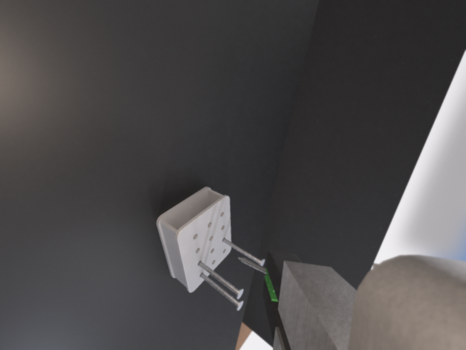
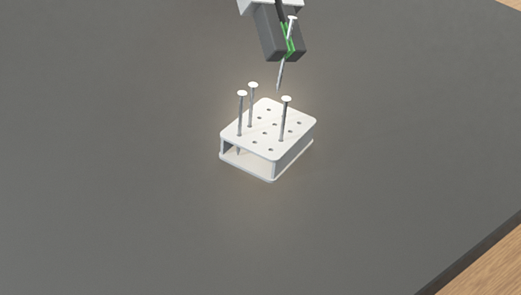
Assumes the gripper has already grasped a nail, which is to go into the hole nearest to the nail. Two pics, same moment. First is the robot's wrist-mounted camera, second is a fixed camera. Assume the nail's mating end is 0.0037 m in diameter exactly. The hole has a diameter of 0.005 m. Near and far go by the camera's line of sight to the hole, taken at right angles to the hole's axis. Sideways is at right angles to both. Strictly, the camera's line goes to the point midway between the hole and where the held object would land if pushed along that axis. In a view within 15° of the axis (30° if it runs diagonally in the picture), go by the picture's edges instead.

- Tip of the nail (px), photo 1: (238, 257)
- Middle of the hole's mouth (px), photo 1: (211, 238)
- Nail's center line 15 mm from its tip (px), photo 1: (252, 264)
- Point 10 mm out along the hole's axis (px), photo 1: (219, 243)
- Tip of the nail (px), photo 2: (276, 93)
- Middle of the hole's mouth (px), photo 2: (274, 124)
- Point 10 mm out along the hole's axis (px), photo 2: (275, 116)
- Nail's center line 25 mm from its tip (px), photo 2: (282, 67)
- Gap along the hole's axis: 34 mm
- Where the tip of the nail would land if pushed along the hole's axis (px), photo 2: (273, 122)
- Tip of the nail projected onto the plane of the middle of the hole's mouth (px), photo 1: (209, 239)
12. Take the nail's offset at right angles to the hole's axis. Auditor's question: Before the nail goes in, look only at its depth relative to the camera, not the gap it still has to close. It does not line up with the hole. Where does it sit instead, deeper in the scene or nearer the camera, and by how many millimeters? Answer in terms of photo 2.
Deeper in the scene, 2 mm
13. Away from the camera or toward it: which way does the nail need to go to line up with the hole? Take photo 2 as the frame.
toward
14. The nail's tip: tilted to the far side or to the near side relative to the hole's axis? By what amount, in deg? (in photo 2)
14 degrees to the near side
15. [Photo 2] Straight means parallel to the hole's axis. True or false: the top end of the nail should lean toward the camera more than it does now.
True
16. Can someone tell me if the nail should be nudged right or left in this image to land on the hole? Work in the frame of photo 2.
It should be nudged right.
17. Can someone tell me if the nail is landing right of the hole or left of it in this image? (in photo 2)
It's landing left of it.
